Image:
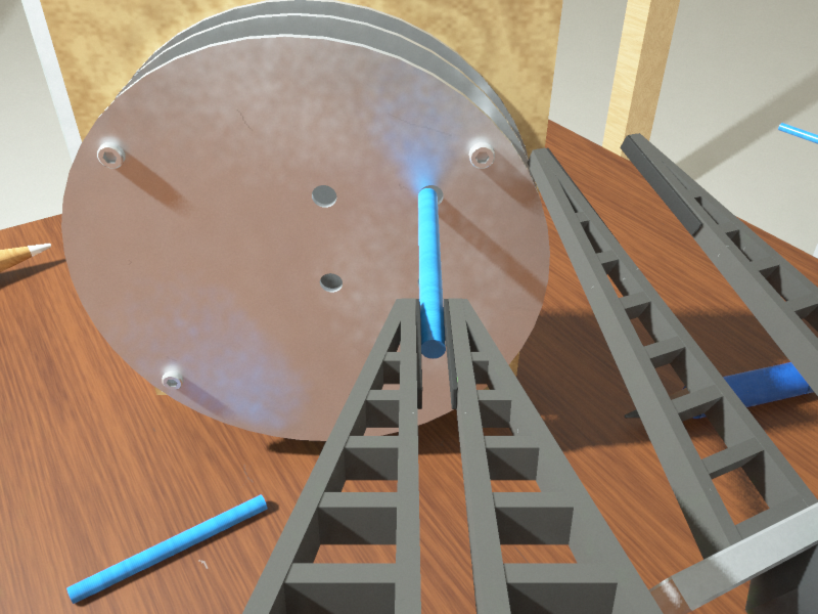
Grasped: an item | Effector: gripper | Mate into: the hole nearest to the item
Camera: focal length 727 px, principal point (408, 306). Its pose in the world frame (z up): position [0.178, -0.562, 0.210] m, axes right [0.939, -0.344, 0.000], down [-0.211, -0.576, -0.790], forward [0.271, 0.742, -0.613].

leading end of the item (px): (427, 196)
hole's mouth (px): (430, 196)
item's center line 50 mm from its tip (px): (431, 307)
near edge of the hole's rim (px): (430, 185)
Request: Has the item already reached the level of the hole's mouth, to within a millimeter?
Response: yes
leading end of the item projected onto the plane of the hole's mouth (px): (427, 196)
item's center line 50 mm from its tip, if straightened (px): (432, 307)
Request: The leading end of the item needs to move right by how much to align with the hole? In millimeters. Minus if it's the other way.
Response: 0.8
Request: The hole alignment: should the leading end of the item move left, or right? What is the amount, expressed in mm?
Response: right, 0.8 mm
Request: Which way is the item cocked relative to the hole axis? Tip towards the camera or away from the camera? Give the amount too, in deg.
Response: 0 degrees
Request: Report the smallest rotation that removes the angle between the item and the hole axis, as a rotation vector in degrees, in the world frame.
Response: [0, 0, 0]
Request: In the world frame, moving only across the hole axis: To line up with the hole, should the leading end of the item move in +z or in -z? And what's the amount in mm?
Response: 0.0 mm
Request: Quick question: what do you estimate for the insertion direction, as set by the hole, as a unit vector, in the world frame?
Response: [0.34, 0.94, 0.00]
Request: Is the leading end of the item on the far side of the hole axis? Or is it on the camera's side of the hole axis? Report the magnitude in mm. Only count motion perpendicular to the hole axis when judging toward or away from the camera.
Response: camera's side, 0.1 mm
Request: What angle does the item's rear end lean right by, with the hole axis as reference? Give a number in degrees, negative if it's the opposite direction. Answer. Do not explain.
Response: 0
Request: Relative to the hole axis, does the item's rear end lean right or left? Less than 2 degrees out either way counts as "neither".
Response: neither
